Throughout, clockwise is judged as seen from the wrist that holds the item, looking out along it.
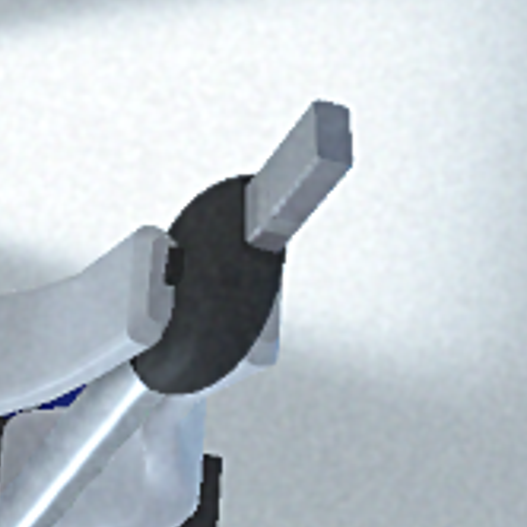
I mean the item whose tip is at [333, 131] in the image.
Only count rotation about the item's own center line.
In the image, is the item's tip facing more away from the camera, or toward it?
Toward
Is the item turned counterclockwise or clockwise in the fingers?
Counterclockwise
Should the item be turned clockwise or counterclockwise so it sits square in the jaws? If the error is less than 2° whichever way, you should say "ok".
Clockwise
